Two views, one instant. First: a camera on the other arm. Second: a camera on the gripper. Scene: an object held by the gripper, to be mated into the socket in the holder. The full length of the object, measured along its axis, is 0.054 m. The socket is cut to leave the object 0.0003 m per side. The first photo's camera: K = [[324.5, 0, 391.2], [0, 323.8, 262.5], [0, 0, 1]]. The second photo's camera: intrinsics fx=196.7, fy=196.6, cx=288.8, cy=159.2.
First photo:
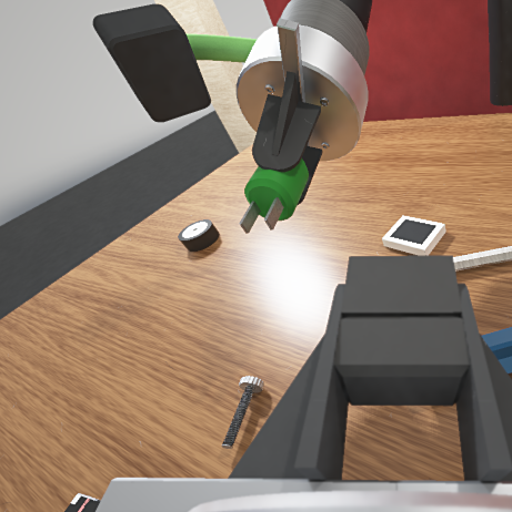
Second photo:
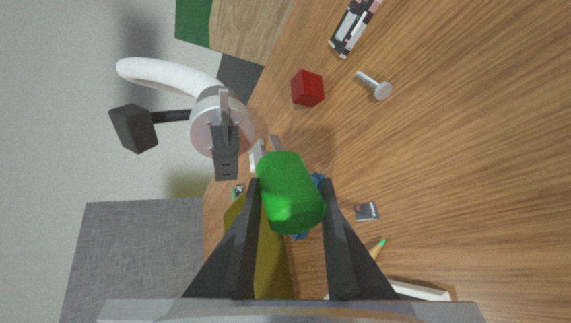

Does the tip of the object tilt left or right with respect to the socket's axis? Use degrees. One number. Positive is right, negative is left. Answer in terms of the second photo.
0

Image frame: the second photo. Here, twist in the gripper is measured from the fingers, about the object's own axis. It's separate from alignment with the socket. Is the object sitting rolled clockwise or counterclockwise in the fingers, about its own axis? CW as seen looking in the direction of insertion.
clockwise

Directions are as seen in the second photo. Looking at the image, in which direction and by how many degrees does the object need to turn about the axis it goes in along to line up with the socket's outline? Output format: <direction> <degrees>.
counterclockwise 10

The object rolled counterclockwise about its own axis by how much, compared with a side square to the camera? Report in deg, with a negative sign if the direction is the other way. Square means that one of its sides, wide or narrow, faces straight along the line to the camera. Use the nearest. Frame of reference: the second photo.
-36

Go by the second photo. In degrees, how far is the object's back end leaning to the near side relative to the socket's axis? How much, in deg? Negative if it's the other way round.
-3

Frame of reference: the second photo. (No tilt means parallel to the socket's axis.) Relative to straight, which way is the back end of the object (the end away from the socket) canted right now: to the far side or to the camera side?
Far side

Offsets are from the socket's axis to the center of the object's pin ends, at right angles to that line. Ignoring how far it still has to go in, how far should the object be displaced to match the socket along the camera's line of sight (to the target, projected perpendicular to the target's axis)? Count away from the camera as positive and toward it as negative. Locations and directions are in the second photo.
+61 mm

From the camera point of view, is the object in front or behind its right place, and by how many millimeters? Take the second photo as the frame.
In front, 61 mm
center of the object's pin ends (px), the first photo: (255, 227)
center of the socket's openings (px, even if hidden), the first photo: (400, 279)
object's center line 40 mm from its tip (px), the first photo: (281, 179)
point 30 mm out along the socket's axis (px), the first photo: (400, 216)
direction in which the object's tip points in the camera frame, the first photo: [-0.05, 0.72, -0.69]
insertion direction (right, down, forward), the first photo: [-0.01, 0.73, -0.68]
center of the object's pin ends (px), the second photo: (269, 143)
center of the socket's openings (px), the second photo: (226, 170)
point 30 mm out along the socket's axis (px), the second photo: (229, 194)
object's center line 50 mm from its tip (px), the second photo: (297, 214)
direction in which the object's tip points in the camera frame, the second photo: [-0.31, -0.67, 0.67]
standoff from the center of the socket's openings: 50 mm
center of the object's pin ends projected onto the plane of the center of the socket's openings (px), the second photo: (254, 106)
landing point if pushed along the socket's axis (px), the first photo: (214, 319)
